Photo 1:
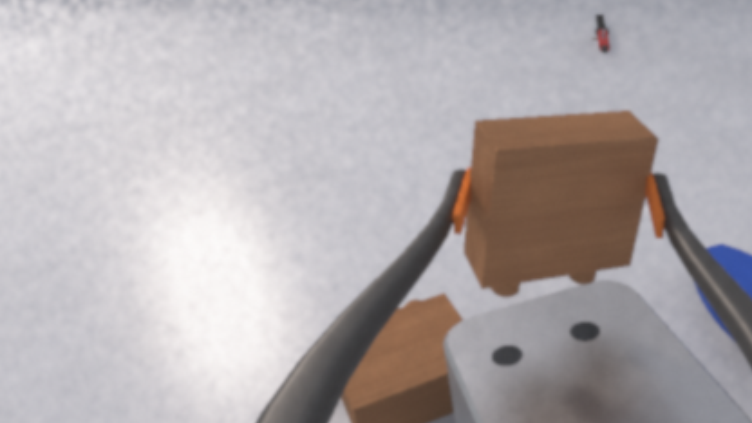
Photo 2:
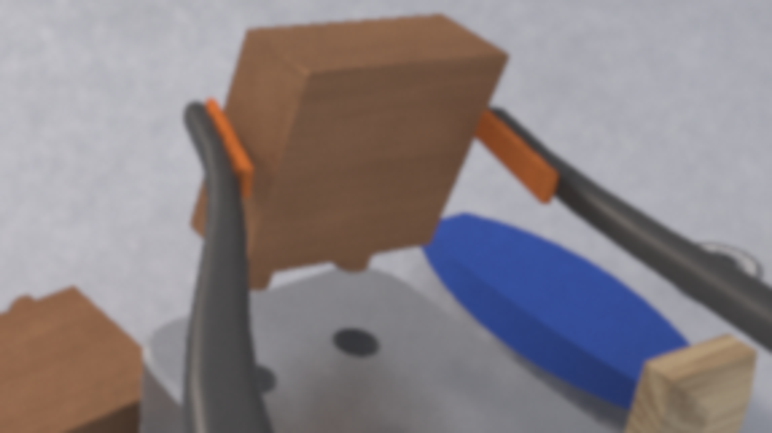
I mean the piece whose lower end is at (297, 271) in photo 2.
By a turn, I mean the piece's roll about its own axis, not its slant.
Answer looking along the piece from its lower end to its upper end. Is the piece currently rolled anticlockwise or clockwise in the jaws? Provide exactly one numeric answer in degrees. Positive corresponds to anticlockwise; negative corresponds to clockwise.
-24
